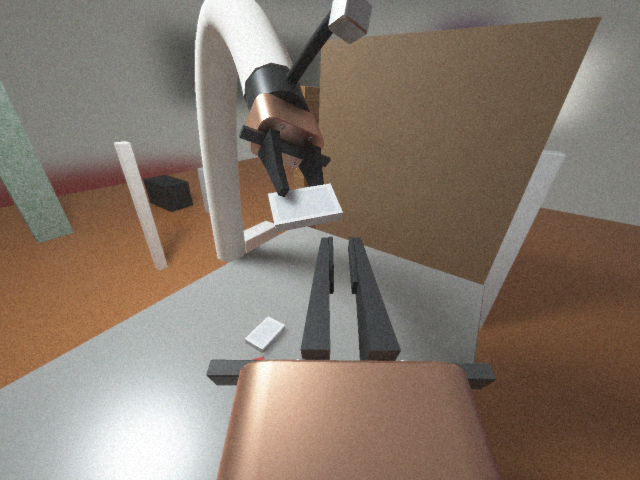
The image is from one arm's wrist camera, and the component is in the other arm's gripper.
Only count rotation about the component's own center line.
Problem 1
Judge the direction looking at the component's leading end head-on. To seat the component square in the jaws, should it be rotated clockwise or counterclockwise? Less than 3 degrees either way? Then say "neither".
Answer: Clockwise

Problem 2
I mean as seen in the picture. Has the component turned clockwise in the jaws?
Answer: No

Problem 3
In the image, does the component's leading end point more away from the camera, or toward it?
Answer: Toward
